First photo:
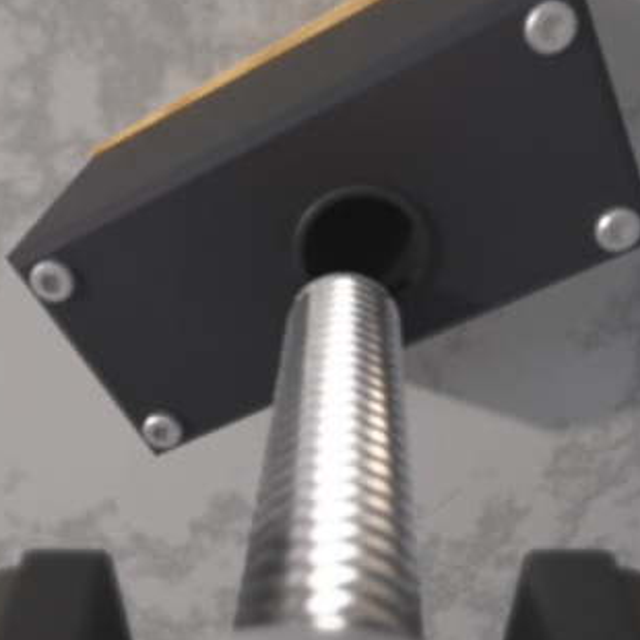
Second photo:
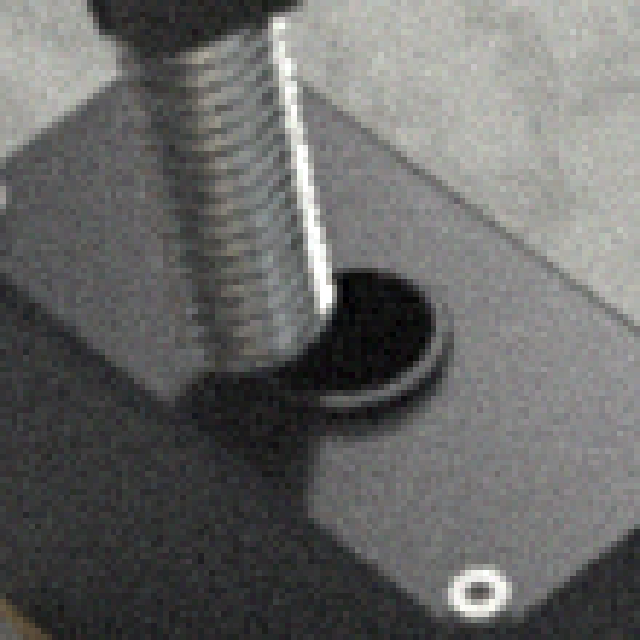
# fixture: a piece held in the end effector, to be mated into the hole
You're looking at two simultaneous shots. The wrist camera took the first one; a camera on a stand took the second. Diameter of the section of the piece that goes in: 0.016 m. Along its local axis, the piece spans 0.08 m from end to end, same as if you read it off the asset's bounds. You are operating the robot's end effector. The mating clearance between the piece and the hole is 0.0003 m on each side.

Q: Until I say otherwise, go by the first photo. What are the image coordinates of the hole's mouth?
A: (361, 253)
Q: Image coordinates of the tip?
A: (344, 321)
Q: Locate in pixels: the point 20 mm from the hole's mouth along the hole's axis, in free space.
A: (369, 317)
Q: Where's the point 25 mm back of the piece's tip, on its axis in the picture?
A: (339, 420)
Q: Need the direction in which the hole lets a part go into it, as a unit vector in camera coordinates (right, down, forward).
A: [0.00, -0.51, 0.86]
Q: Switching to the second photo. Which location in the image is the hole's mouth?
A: (351, 331)
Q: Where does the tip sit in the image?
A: (250, 317)
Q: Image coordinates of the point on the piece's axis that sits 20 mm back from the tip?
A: (220, 158)
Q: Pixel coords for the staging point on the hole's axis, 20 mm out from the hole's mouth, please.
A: (328, 180)
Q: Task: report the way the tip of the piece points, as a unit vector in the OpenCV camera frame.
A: [0.16, 0.55, 0.82]
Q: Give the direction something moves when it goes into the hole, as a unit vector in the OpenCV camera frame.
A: [0.14, 0.51, 0.85]
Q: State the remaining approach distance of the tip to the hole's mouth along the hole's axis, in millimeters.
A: 3.2 mm
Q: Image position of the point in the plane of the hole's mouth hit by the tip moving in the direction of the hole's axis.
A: (254, 340)
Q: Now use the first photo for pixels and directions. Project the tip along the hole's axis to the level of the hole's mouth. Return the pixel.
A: (343, 311)
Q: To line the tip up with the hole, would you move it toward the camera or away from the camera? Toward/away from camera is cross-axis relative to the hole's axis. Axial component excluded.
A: toward
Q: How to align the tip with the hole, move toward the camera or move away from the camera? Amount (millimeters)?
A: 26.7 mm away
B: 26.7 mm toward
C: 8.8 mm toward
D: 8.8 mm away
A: C
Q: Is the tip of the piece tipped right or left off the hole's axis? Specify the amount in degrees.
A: right, 3°
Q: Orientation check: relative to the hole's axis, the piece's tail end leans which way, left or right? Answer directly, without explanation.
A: left
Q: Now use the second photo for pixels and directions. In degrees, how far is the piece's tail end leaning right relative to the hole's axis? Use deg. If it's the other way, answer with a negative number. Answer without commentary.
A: -1
